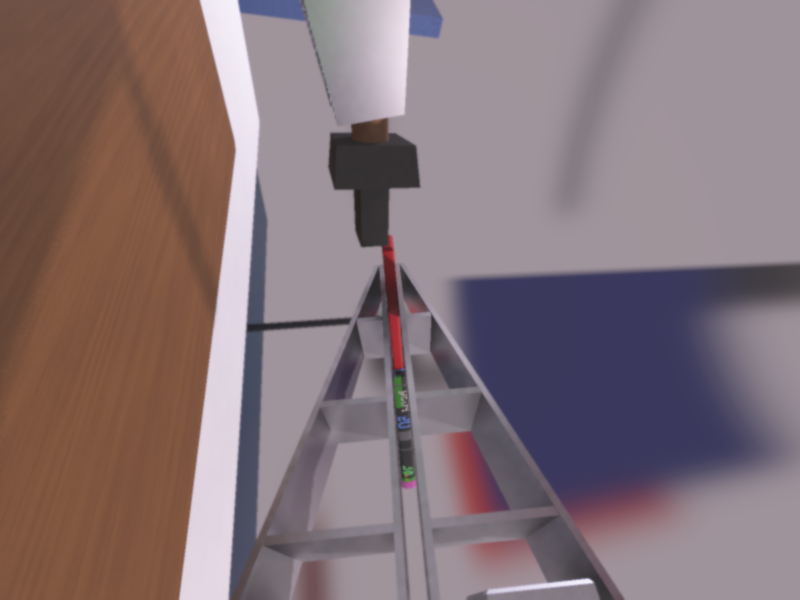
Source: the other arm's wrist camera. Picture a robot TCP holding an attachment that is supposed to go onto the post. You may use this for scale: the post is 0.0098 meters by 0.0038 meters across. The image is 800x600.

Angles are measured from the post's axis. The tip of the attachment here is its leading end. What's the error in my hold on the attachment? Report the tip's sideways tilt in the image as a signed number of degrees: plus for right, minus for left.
-6°
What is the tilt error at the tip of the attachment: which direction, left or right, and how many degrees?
Left, 6°
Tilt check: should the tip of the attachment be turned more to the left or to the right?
right
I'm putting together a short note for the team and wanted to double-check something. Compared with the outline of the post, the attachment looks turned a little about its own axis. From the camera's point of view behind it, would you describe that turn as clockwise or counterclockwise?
Counterclockwise
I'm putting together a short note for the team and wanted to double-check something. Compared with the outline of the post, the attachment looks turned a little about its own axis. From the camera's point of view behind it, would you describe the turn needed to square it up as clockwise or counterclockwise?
Clockwise
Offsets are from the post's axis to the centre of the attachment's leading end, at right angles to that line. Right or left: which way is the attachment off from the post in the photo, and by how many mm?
Left, 5.0 mm
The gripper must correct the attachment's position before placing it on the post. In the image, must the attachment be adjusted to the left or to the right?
To the right
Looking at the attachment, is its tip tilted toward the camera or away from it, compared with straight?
toward
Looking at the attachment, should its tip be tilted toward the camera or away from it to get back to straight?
away
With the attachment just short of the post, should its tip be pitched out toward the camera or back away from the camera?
Back away from the camera
